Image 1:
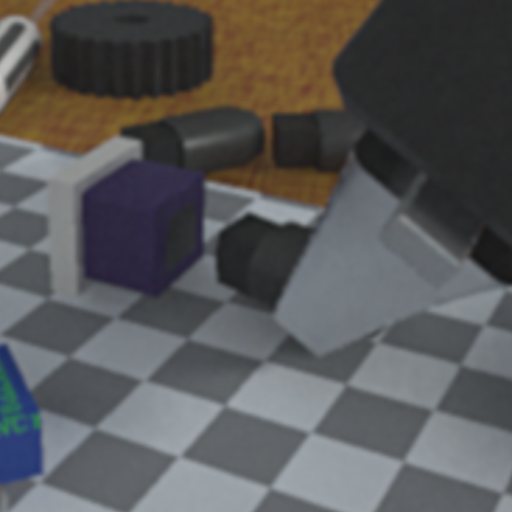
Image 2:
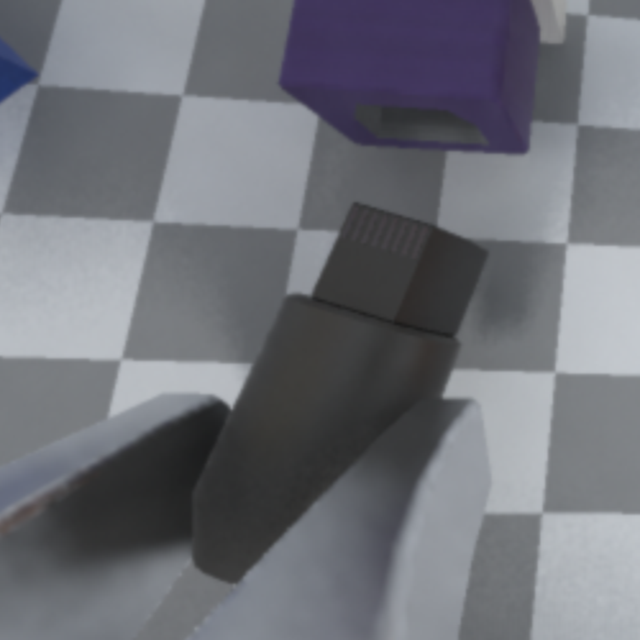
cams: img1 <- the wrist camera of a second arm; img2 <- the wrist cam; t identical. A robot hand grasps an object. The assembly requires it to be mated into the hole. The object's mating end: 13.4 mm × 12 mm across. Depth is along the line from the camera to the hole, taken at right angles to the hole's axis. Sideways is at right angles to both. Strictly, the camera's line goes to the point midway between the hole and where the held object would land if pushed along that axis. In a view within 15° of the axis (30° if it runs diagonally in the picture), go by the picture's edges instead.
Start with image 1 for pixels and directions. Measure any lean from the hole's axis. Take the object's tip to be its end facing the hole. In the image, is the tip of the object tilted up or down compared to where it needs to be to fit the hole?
up
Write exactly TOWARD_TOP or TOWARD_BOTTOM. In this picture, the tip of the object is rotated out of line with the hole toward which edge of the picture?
TOWARD_TOP
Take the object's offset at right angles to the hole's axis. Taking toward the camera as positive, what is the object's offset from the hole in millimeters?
-1.2 mm
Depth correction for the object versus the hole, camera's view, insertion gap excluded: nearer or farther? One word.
nearer
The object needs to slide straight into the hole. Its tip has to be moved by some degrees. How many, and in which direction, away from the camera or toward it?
13 degrees, toward the camera.
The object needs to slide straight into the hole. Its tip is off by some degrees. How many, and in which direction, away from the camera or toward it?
13 degrees, away from the camera.
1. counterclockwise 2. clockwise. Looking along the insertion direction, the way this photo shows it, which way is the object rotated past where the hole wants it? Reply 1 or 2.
1
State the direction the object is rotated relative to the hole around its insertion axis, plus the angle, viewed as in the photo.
counterclockwise, 8°
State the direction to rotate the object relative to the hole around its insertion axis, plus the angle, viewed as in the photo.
clockwise, 8°
